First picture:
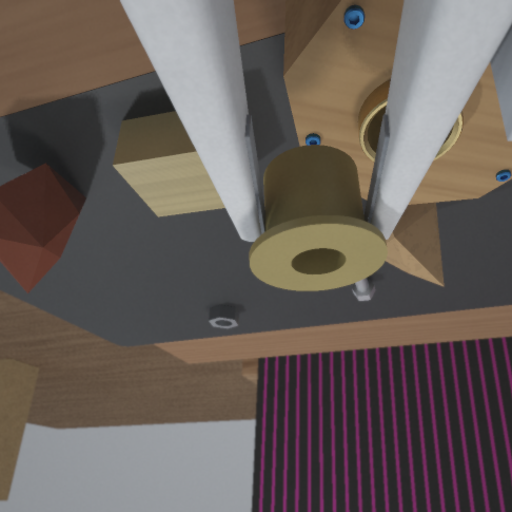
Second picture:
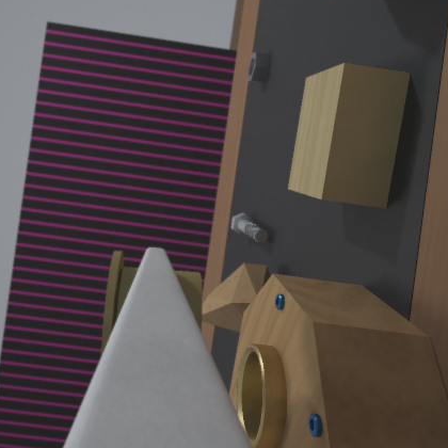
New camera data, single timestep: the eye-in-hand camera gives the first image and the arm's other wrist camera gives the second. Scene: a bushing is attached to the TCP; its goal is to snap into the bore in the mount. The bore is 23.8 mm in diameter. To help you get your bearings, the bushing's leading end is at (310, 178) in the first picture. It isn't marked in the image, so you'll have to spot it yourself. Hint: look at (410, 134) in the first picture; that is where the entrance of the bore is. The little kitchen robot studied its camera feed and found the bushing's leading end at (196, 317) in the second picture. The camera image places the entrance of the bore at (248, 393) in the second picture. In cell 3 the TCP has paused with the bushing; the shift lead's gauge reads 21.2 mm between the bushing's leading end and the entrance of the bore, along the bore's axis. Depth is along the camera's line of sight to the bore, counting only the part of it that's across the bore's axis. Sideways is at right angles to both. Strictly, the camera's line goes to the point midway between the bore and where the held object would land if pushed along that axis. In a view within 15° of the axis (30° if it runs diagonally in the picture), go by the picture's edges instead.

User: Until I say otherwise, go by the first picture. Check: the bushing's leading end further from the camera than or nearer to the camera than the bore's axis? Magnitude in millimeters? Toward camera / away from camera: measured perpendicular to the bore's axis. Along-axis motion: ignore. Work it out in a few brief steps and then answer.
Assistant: The first picture: leading end at (310, 178), bore at (410, 134)
The second picture: leading end at (196, 317), bore at (248, 393)
Let g be the gap along the axis, d the offset away from the first picture's camera, and s the offset to the right in the first picture
s ≈ -26.4 mm
In the first picture it looks 5.2 mm out along the axis: 0.72 g + 0.69 d + 0.09 s = 5.2
In the second picture it looks 13.8 mm out along the axis: 0.96 g + 0.24 d + 0.15 s = 13.8
Solving: g = 21.3 mm, d = -11.3 mm
=> 11.3 mm nearer

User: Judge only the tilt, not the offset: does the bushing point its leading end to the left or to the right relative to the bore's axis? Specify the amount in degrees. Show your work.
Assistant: Leading end at (310, 178)
20 mm back along its center line: (317, 250)
If it were straight, that would be at (310, 249)
The difference has a component of 6.2 px to the right
At about 4.32 px/mm, that's 6.2 / 4.32 = 1.4 mm
Its rear end leans asin(1.4 / 20) = 4° that way, so its leading end points to the left
=> 4° left

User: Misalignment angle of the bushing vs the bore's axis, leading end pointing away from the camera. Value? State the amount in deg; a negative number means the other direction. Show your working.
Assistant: If it were straight, the bushing would be seen about 50° from end-on
It's seen about 52° from end-on
Its rear end leans 52 - 50 = 2° further from the camera, so its leading end points nearer to the camera
=> -2
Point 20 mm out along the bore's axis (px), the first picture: (416, 193)
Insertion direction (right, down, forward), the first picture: [0.00, -0.92, 0.38]
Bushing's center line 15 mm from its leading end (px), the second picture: (140, 313)
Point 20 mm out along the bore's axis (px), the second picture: (182, 385)
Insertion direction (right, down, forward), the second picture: [0.99, 0.14, 0.04]
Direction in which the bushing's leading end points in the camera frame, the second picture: [1.00, 0.07, -0.01]
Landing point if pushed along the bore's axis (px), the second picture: (275, 327)
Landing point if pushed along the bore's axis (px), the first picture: (310, 114)
